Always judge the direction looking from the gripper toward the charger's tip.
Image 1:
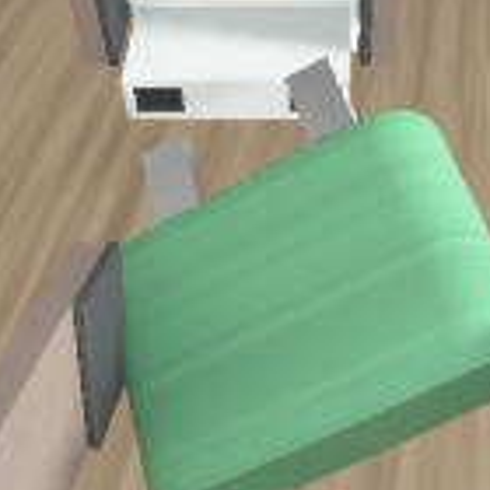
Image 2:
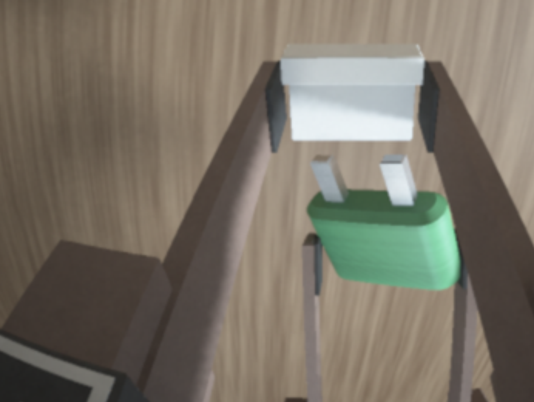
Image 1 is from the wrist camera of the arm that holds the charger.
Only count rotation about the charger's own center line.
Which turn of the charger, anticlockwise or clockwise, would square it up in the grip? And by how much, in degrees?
Clockwise, 24°
